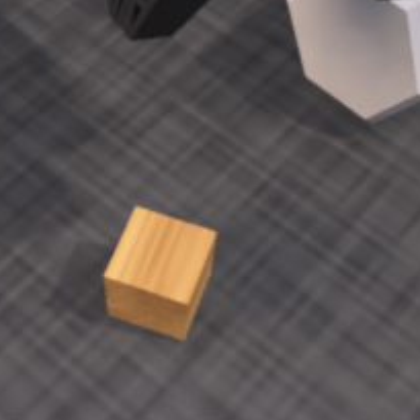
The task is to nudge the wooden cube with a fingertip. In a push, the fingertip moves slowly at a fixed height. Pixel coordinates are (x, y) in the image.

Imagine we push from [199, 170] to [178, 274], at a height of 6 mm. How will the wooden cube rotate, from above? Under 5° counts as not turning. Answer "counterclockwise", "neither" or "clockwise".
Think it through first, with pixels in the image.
In the image, it goes mostly down.
The center of mass is at [160, 274]. Projected to the push's height, it's at [160, 284].
The push's line passes right of the center of mass.
Pushing down, right of the center of mass, turns it clockwise.
Answer: clockwise
